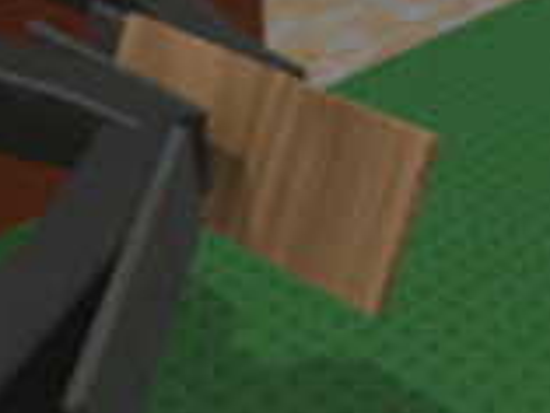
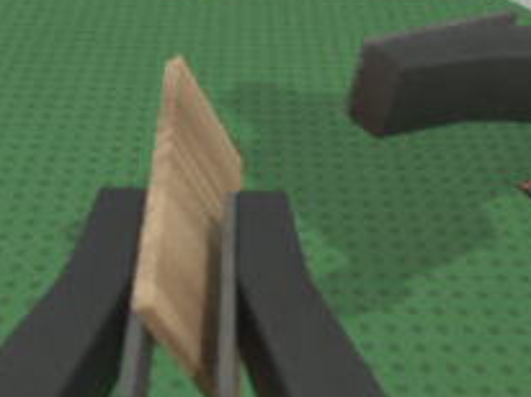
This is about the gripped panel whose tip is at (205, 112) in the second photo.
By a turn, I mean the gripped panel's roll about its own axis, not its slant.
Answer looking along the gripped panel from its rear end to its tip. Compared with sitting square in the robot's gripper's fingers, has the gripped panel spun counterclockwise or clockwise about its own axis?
counterclockwise
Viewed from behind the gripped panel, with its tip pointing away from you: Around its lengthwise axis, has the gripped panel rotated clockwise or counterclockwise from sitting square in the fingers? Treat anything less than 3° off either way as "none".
counterclockwise
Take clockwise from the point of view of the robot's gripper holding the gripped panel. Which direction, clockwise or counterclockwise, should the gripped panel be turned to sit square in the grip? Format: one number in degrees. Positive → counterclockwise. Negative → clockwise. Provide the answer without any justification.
-27
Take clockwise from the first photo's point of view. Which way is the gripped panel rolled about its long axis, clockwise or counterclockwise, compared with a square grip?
clockwise
